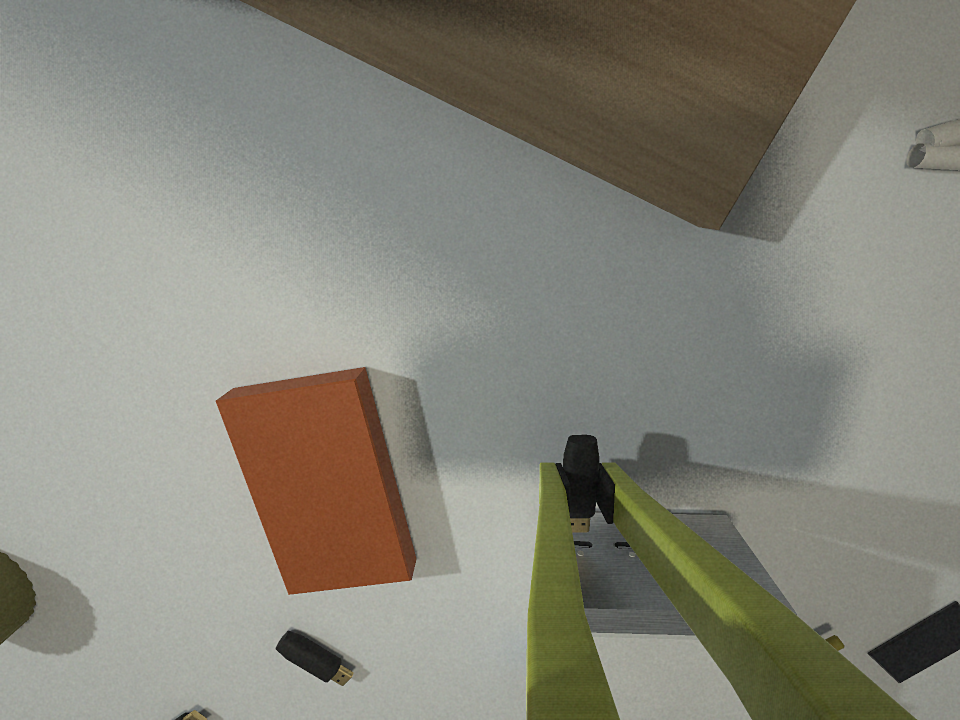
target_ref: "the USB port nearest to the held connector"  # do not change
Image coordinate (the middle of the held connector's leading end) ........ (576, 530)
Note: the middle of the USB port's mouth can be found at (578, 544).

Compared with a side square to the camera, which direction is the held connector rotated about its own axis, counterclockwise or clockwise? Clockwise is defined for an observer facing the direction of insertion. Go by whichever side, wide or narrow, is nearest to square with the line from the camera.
Counterclockwise

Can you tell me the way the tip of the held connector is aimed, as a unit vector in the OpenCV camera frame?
[0.01, 0.95, 0.32]

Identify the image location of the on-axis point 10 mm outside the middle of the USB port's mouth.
(580, 518)

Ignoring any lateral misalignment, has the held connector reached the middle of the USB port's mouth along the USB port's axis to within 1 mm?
No

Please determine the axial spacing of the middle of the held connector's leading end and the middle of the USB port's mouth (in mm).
5.5

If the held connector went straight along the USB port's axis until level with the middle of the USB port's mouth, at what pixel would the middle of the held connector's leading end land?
(575, 544)

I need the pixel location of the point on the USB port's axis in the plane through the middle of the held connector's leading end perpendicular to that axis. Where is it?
(579, 530)
